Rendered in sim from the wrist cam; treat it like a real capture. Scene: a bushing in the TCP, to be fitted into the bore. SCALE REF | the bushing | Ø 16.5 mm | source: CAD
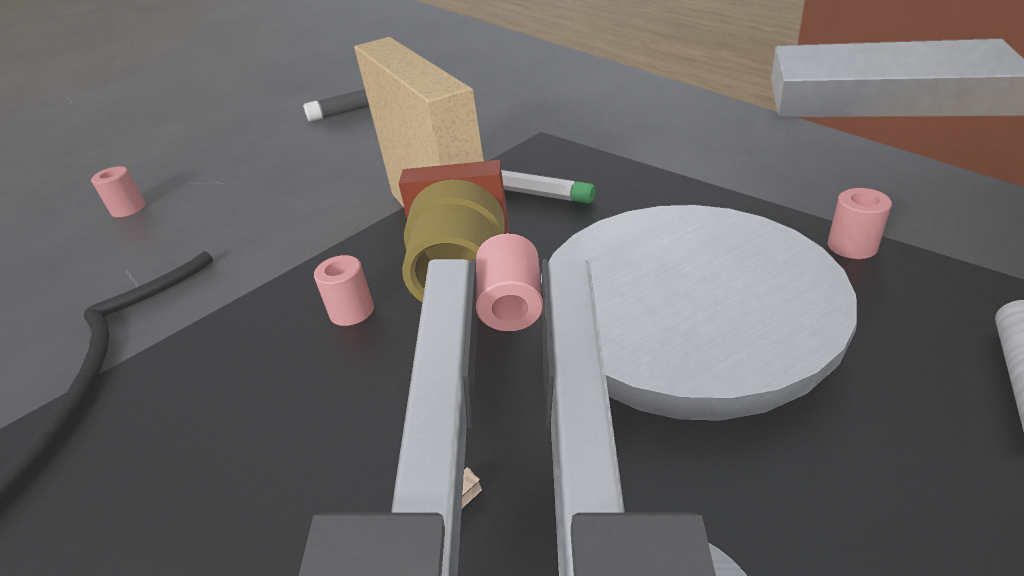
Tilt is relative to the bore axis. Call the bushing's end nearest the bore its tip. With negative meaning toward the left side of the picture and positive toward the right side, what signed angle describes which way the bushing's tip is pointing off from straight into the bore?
-3°
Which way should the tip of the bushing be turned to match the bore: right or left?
Right
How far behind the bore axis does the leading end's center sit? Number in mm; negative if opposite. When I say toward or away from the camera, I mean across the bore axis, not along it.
-9.3
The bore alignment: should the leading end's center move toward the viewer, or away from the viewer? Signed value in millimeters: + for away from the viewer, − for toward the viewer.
9.3
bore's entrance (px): (449, 275)
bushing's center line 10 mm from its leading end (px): (508, 283)
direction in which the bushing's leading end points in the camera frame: [-0.04, -0.65, 0.76]
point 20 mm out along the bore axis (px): (442, 322)
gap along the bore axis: 2.7 mm
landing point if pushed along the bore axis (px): (507, 252)
